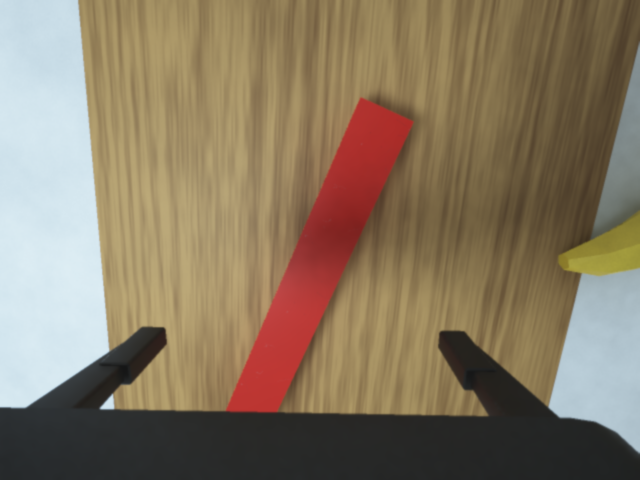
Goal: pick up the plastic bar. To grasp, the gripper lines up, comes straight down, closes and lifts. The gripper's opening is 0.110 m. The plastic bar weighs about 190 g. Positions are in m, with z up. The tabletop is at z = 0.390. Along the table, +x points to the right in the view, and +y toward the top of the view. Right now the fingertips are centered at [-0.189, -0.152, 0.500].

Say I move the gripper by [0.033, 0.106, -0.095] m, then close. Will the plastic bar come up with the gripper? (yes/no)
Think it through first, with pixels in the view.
Open fingertips: [275, 102] and [455, 101]
Their height above the table: 0.015 m
Way in: clear.
The fingers overlap it by 0.011 m from their tips.
They meet a corner or a slope.
That's too steep for friction to hold.
Answer: no
